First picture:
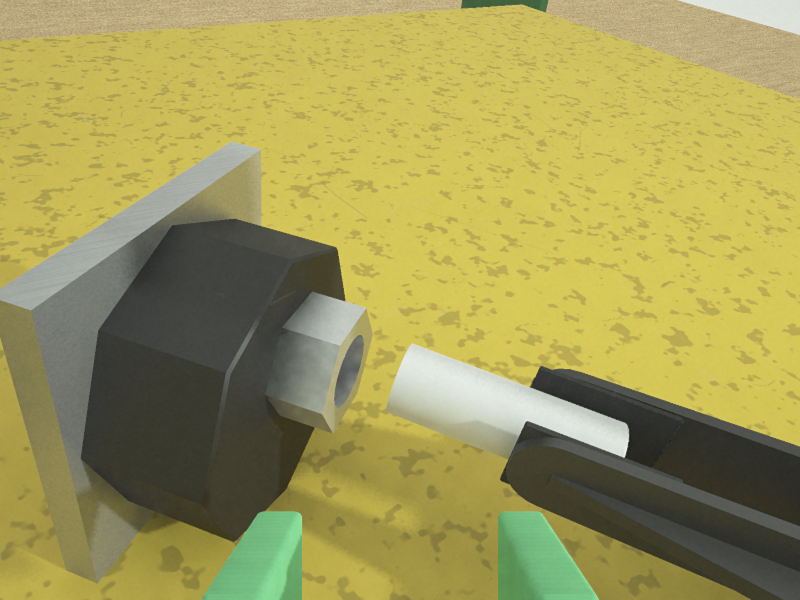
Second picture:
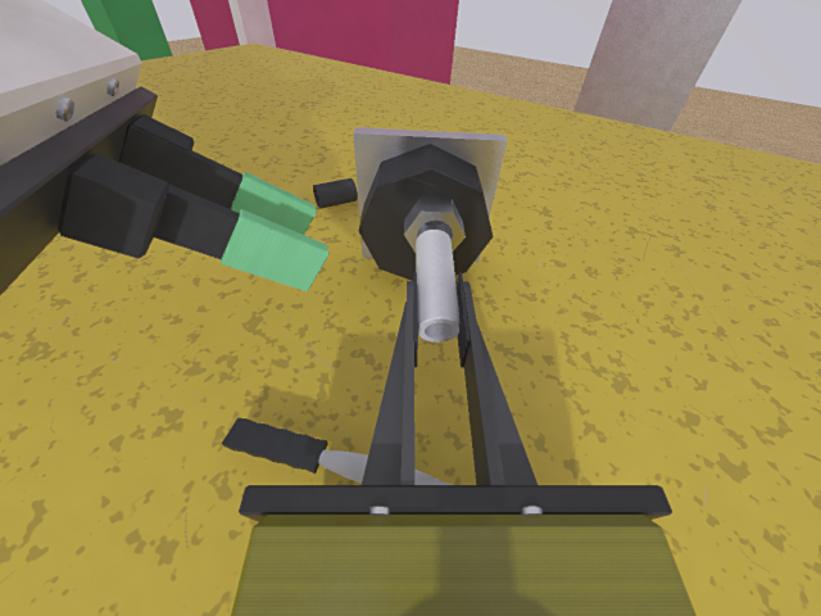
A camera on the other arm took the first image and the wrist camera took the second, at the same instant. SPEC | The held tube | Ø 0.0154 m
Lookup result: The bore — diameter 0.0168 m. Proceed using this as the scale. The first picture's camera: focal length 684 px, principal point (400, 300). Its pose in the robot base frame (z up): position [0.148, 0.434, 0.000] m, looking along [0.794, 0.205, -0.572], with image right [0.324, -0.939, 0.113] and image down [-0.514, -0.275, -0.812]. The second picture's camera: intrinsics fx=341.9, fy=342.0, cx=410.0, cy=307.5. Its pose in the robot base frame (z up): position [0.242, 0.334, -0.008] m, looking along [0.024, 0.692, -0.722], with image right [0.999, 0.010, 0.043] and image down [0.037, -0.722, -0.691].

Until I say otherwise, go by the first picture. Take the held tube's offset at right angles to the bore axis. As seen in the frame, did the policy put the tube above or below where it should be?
Above
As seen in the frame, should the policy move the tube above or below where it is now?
Below
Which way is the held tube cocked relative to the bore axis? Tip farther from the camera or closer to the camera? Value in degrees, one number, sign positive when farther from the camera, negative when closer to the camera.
-4
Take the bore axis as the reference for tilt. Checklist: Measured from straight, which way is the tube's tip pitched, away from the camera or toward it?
The tip is pitched 4° toward the camera.
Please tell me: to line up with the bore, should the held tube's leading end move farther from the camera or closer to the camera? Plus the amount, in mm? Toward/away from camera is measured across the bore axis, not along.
3.8 mm farther
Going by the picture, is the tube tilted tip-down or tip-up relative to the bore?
tip-up
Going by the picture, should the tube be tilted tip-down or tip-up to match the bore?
tip-down
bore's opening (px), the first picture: (349, 371)
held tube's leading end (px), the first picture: (399, 377)
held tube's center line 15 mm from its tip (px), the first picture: (466, 403)
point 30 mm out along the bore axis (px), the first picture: (480, 413)
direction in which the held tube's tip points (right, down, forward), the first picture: [-0.93, -0.34, 0.14]
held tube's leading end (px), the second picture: (433, 243)
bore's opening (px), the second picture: (434, 235)
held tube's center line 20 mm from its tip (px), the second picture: (435, 276)
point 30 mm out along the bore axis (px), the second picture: (437, 277)
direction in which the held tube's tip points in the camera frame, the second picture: [0.00, -0.78, 0.62]
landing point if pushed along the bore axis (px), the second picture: (432, 228)
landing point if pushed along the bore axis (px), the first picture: (348, 361)
